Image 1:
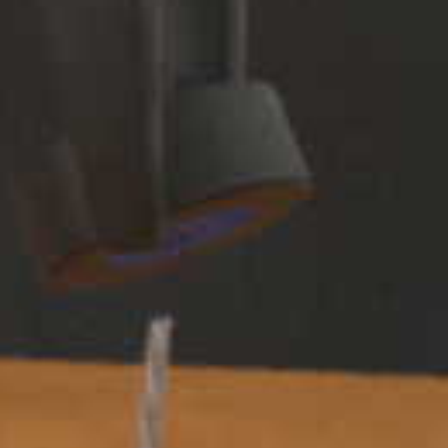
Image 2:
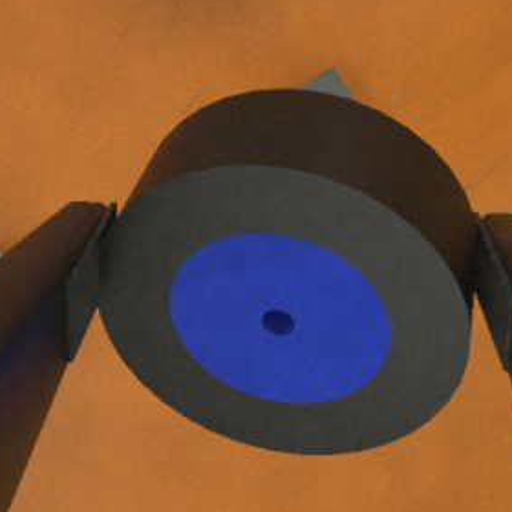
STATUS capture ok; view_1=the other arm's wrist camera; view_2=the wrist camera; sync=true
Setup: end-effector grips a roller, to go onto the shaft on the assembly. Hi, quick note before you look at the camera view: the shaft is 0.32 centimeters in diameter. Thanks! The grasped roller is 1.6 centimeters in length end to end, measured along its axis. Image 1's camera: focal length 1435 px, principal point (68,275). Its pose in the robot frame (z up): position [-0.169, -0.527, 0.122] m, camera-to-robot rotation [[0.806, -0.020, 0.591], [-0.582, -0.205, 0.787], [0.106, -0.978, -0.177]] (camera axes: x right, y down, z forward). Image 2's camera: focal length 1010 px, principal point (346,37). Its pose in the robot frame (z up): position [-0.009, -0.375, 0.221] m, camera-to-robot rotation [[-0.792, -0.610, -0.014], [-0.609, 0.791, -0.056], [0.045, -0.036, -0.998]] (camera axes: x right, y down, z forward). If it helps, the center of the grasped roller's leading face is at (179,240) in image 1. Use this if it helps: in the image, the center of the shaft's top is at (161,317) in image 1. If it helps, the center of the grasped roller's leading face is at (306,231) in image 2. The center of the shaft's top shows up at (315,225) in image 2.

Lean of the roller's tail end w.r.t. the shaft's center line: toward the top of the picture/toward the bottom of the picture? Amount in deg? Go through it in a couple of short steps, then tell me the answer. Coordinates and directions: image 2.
Leading end at (306,231)
10 mm back along its center line: (290,284)
If it were straight, that would be at (307,244)
The difference has a component of 42.2 px toward the bottom of the picture
At about 8.37 px/mm, that's 42.2 / 8.37 = 5.0 mm
Its tail end leans asin(5.0 / 10) = 30° that way, so its leading end points toward the top of the picture
Answer: Down, 30°

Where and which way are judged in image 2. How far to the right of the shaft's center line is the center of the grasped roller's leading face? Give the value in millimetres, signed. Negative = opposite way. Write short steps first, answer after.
Leading end at (306,231), shaft at (315,225)
Gap along the axis ≈ 12.5 mm
Pushed straight on, it lands at (306,217)
Its miss has a component of 8.8 px left
Scale that way ≈ 7.05 px/mm
Offset = 8.8 / 7.05 = 1.2 mm
Answer: -1.2

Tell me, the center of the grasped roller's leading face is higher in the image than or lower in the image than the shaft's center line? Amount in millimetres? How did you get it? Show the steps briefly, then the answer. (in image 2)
Leading end at (306,231), shaft at (315,225)
Gap along the axis ≈ 12.5 mm
Pushed straight on, it lands at (306,217)
Its miss has a component of 7.8 px toward the top of the picture
Scale that way ≈ 7.09 px/mm
Offset = 7.8 / 7.09 = 1.1 mm
Answer: Higher, 1.1 mm
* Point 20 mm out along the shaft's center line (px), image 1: (176,192)
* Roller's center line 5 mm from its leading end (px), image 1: (168,210)
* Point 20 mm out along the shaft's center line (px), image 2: (317,250)
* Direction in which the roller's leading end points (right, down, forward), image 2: [0.17, -0.47, 0.87]
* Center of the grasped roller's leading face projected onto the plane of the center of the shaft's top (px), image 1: (169,317)

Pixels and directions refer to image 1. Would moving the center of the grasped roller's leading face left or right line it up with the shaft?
Left

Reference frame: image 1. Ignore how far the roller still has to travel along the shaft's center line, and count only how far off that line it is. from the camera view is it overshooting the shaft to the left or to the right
to the right
